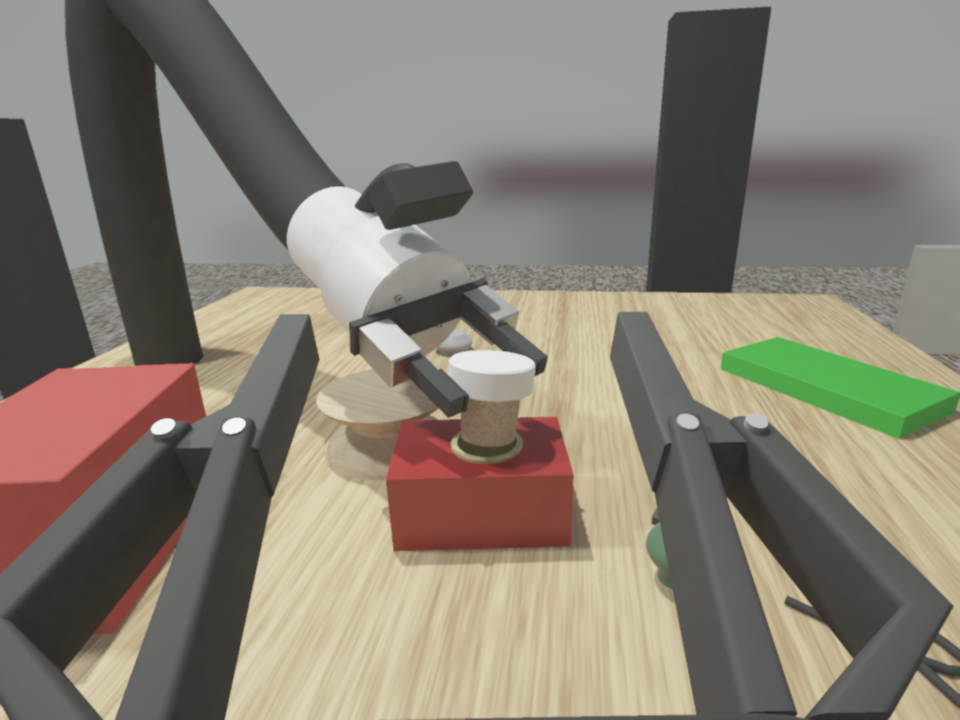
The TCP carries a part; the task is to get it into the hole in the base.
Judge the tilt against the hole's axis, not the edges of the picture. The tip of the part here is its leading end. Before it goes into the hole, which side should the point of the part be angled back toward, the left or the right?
It should be angled back toward the right.

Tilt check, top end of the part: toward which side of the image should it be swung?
Left

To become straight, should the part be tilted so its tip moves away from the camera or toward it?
It should be tilted so its tip moves away from the camera.

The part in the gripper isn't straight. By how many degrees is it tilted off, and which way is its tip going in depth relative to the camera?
7°, tip toward the camera
